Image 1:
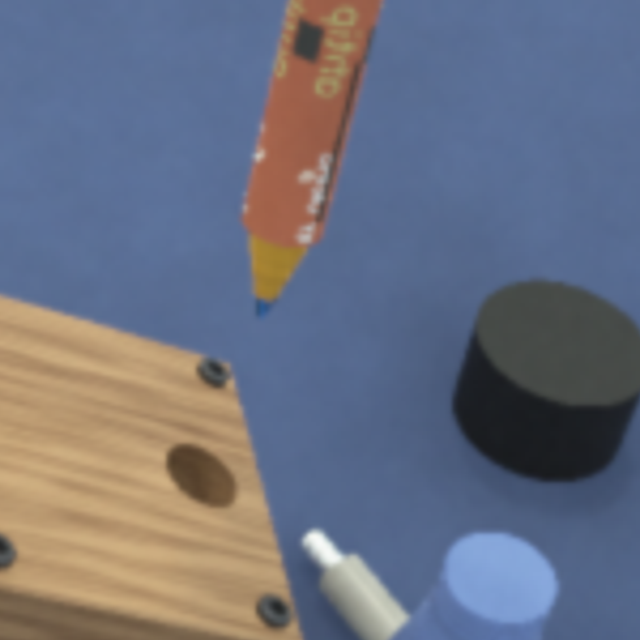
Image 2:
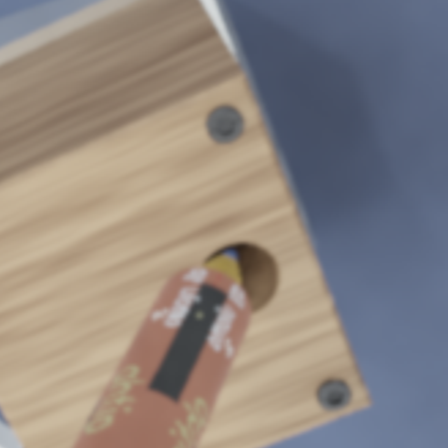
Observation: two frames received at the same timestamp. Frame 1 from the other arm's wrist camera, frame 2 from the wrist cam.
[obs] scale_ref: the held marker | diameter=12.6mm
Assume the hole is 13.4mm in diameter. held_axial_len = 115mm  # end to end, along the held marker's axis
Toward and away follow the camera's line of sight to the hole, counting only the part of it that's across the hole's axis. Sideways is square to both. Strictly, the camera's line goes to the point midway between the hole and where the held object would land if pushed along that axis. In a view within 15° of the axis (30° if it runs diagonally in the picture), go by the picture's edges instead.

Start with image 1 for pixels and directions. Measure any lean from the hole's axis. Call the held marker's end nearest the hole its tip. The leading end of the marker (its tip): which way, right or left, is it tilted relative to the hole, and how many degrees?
Right, 19°

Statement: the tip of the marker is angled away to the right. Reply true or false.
true

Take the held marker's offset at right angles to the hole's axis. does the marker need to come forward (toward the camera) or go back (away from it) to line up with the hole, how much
forward, 12.9 mm

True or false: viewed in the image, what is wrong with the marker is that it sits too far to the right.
False
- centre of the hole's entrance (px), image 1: [201, 475]
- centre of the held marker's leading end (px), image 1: [260, 315]
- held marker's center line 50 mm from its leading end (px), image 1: [327, 35]
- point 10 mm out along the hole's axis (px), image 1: [233, 435]
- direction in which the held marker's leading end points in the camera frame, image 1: [-0.16, 0.67, 0.73]
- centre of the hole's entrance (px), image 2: [238, 280]
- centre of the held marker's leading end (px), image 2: [231, 254]
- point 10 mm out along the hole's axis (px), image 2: [248, 306]
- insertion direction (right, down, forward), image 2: [-0.02, -0.50, 0.87]
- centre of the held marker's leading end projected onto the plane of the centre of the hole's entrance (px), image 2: [209, 197]
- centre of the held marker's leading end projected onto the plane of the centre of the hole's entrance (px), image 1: [189, 409]
